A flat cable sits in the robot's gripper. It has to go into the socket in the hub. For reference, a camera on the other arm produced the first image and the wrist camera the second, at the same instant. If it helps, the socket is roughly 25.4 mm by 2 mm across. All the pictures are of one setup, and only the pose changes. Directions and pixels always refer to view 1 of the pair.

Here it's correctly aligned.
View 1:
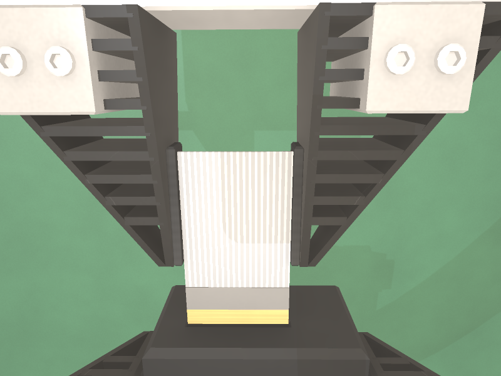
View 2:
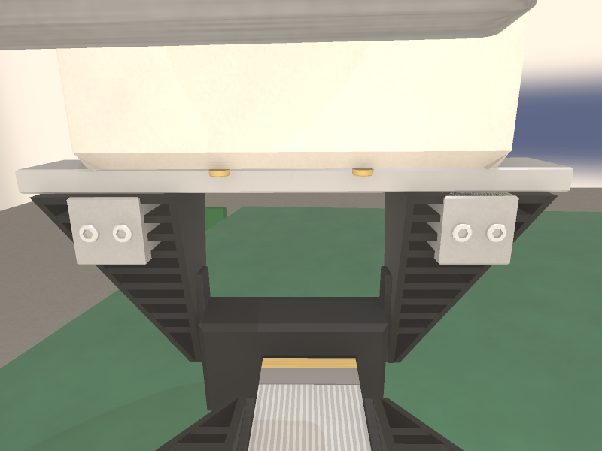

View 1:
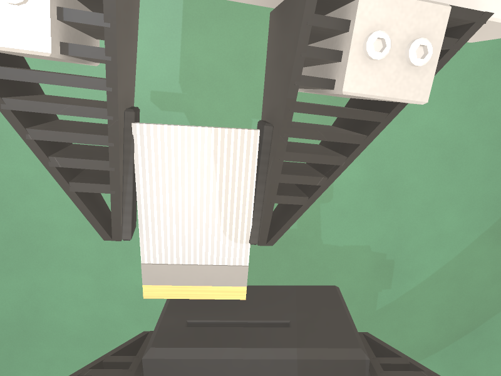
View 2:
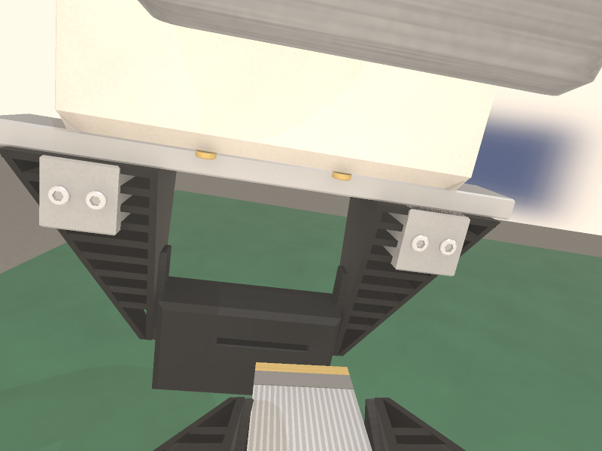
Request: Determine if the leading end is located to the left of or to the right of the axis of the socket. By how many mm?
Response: 10.2 mm left

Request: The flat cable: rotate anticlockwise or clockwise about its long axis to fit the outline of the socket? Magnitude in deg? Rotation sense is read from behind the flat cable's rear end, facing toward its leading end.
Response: 4° clockwise

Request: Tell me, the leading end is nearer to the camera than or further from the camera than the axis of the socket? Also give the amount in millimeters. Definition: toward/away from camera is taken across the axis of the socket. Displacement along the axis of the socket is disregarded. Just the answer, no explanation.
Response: 2.2 mm further

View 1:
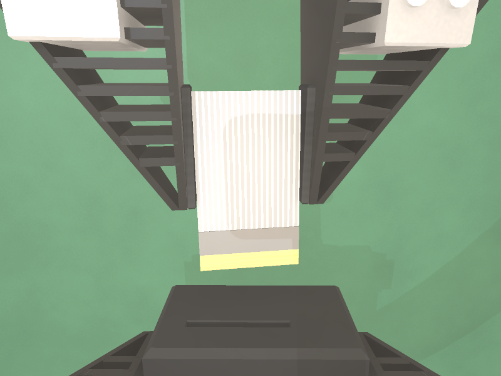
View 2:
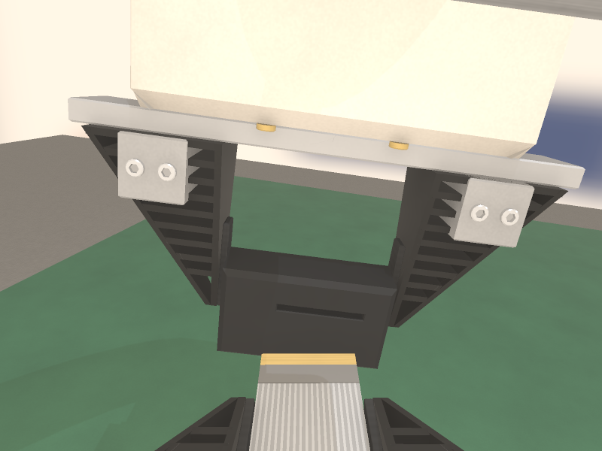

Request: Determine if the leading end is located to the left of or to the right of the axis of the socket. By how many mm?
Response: 3.1 mm right

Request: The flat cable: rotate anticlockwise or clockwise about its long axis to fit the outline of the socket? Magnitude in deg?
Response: 8° clockwise

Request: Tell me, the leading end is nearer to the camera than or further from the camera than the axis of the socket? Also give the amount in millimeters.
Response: 5.1 mm further

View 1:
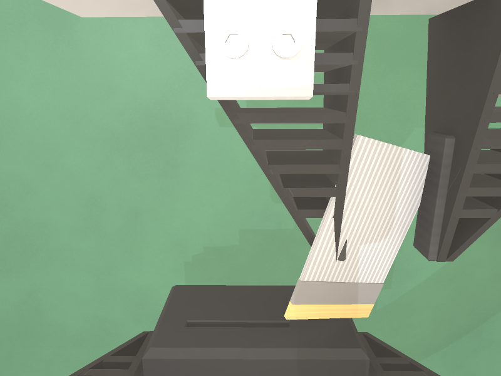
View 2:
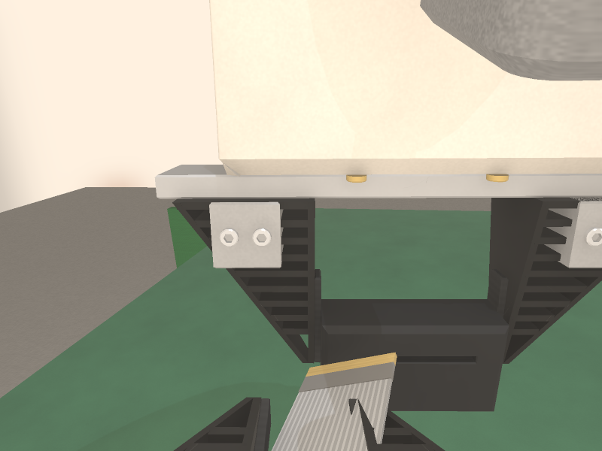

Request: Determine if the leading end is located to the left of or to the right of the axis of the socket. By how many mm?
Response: 21.7 mm right

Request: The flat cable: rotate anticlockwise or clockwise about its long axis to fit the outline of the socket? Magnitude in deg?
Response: 23° clockwise

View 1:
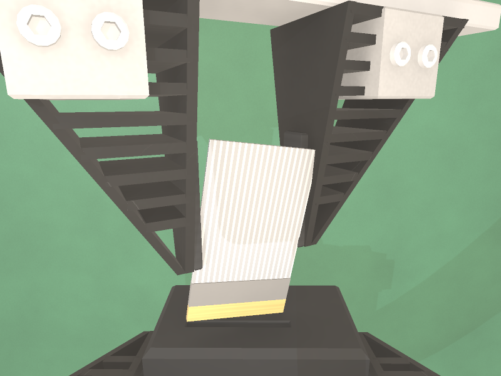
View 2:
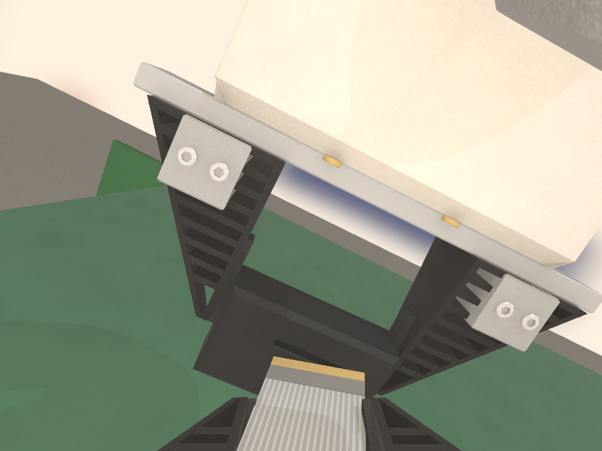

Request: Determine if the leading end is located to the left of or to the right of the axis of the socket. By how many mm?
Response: 0.3 mm left

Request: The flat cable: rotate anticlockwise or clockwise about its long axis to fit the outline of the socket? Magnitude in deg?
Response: 20° clockwise

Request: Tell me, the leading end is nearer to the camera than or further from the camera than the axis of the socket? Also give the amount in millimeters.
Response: 0.2 mm nearer

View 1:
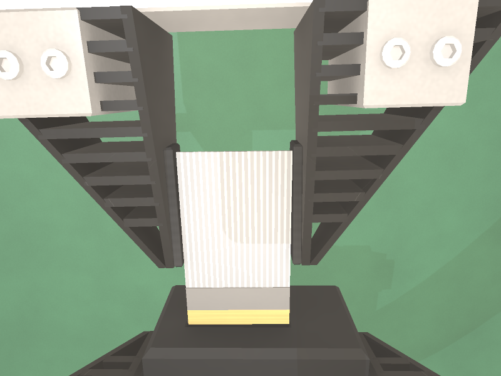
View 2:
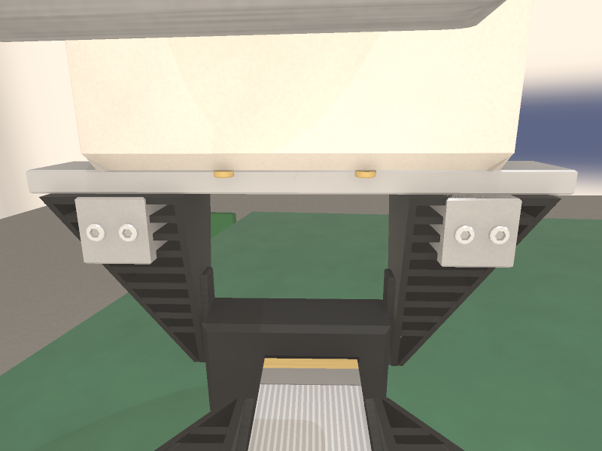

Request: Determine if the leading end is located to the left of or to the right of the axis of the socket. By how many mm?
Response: 0.2 mm right

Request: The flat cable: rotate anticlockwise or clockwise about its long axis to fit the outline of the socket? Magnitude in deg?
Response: 0°

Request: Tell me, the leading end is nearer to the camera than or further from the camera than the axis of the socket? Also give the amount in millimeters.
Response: 0.2 mm nearer
